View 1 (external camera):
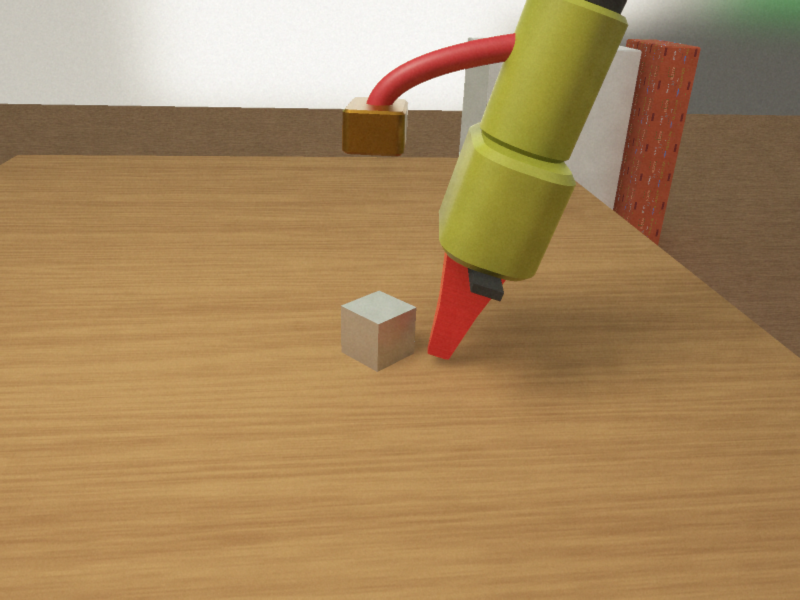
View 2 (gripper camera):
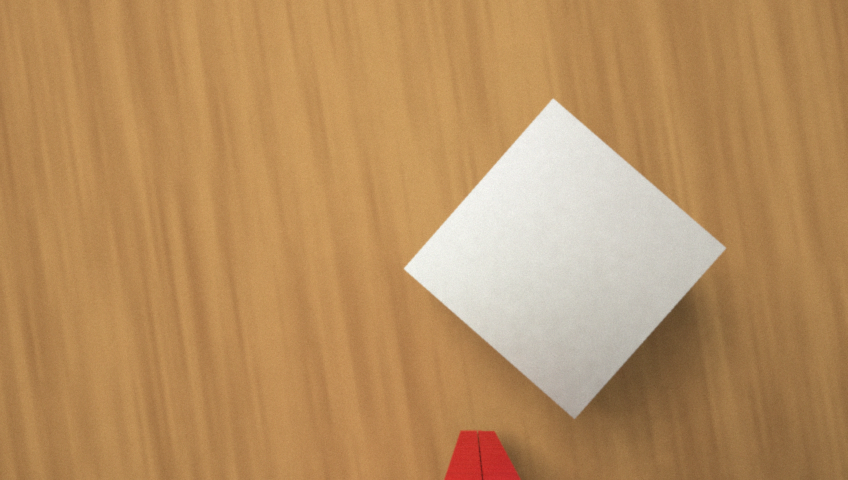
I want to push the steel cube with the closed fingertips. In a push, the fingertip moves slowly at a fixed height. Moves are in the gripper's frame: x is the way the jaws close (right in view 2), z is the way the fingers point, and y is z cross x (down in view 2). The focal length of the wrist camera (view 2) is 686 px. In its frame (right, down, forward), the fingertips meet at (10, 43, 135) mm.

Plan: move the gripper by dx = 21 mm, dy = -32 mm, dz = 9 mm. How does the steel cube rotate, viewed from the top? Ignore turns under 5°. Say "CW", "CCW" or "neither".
CCW
